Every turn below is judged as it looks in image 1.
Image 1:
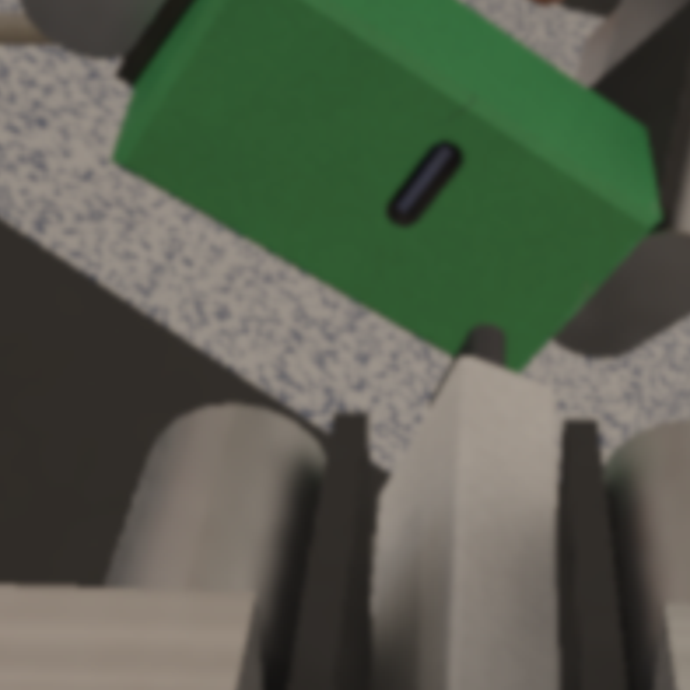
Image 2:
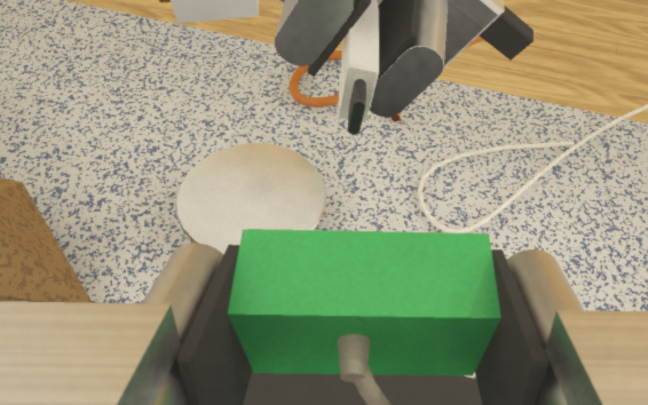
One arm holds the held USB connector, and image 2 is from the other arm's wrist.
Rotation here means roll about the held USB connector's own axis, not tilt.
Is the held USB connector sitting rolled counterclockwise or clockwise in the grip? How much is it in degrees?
clockwise, 23°
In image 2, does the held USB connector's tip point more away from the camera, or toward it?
toward
